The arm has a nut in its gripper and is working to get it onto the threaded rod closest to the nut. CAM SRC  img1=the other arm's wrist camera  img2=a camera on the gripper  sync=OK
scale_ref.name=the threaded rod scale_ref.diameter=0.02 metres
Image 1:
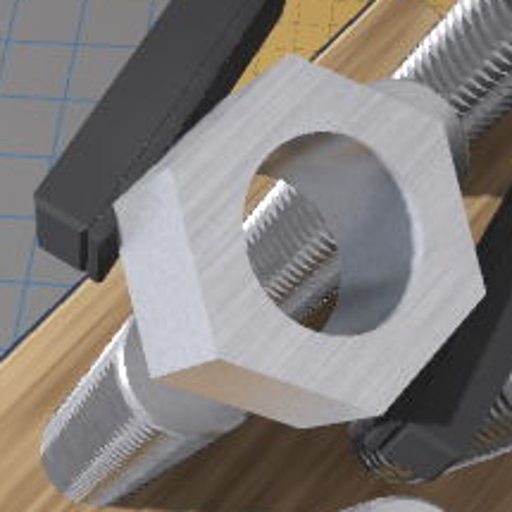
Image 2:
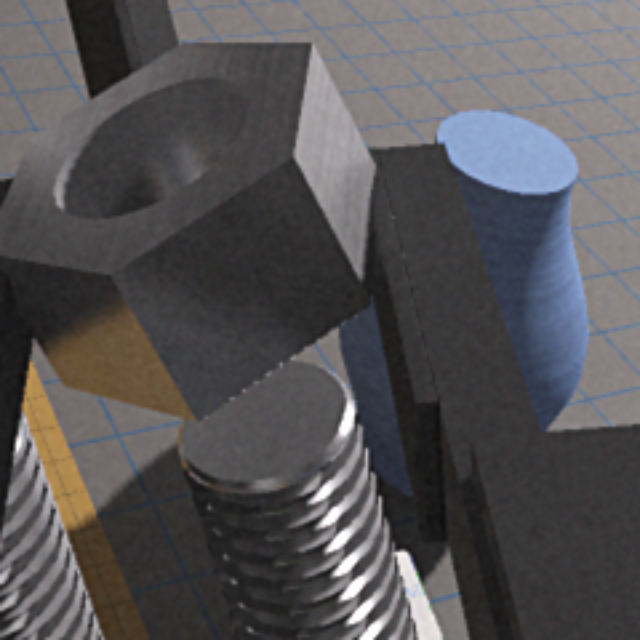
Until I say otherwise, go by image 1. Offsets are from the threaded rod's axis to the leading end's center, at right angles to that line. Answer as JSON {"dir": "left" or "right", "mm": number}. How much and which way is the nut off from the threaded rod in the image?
{"dir": "right", "mm": 2.0}

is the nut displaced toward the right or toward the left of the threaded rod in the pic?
toward the right

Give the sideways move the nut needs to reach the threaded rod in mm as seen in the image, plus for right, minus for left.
-2.0 mm

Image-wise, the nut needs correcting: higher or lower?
Lower

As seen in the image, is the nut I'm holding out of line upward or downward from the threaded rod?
upward

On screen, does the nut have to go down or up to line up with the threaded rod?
Down

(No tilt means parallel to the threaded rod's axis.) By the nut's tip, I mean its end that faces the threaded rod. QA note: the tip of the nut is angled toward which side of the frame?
Left

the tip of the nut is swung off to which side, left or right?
left

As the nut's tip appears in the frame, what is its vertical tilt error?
Tip tilted up

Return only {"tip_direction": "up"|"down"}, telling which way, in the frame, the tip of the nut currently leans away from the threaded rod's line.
{"tip_direction": "up"}

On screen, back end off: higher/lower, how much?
Lower, 4°
